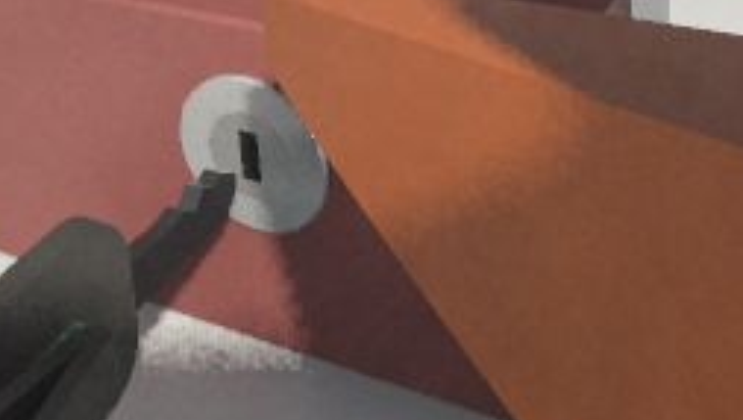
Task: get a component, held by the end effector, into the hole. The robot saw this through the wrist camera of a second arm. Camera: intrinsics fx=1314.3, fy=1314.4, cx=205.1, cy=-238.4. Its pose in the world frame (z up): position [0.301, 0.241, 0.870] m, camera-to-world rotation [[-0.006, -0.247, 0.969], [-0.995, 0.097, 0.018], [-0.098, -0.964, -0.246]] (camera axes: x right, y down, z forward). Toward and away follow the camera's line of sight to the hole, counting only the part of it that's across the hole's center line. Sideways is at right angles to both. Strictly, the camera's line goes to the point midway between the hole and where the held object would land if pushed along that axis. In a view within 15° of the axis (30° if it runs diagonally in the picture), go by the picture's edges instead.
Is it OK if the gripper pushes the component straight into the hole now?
Yes. It's lined up and straight, so slide it straight in.
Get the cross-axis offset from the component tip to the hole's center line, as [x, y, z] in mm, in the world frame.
[0.0, 0.0, 0.0]
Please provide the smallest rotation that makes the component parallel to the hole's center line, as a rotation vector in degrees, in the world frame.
[0, 0, 0]
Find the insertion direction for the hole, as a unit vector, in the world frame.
[0.84, -0.54, 0.00]
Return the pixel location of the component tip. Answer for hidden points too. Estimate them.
[227, 179]
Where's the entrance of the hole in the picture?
[250, 156]
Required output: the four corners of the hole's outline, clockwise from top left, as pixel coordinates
[238, 129], [257, 134], [261, 183], [243, 178]
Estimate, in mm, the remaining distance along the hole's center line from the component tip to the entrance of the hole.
6.0 mm
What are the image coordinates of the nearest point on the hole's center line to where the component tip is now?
[227, 178]
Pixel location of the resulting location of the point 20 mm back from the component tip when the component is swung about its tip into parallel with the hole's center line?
[141, 263]
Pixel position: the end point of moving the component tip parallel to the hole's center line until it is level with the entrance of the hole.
[250, 156]
